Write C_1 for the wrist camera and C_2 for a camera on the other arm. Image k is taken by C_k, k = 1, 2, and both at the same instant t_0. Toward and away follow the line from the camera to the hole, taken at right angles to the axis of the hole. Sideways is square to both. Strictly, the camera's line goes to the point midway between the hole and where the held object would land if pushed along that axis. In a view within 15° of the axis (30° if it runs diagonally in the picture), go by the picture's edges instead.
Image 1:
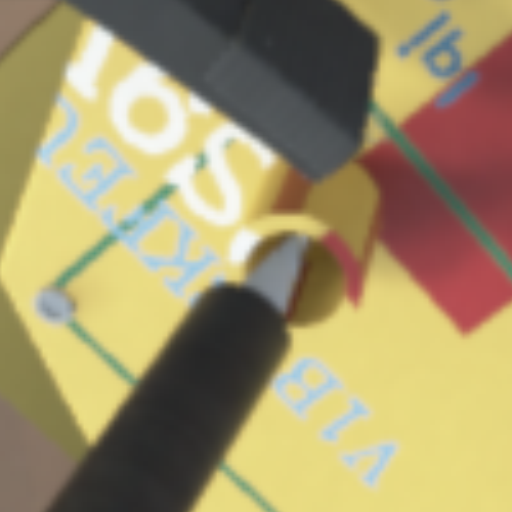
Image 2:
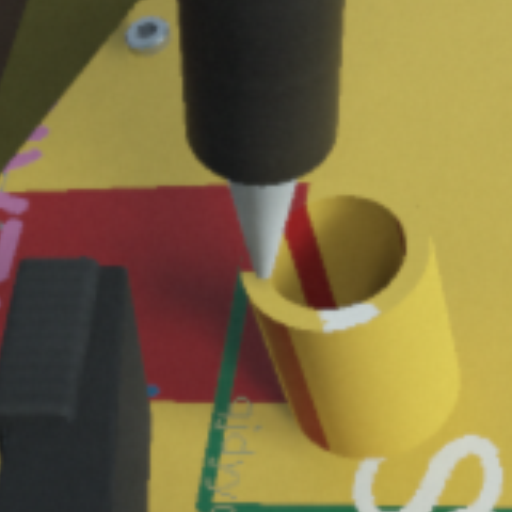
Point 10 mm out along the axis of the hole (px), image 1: (281, 316)
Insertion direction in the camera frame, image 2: [0.15, 0.53, 0.83]
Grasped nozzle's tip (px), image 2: (263, 272)
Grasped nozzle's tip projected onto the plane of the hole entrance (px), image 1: (303, 230)
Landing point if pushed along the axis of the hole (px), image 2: (268, 288)
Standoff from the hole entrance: 2.4 mm

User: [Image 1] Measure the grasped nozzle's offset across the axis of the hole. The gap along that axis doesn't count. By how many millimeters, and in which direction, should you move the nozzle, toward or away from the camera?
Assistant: 6.7 mm away from the camera

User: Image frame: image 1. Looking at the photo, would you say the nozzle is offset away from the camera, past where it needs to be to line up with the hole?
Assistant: No
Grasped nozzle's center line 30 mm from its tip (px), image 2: (261, 40)
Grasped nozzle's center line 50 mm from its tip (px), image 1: (137, 487)

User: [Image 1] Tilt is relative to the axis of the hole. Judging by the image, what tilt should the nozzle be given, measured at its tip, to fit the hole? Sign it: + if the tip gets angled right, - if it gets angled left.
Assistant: -8°

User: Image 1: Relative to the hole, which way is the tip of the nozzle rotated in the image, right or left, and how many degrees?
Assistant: Right, 8 degrees
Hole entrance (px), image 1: (294, 280)
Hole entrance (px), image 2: (335, 251)

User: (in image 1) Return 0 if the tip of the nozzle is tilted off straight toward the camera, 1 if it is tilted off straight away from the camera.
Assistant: 0

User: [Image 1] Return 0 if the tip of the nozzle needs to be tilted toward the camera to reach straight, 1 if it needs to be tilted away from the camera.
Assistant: 1
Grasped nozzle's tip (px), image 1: (300, 238)
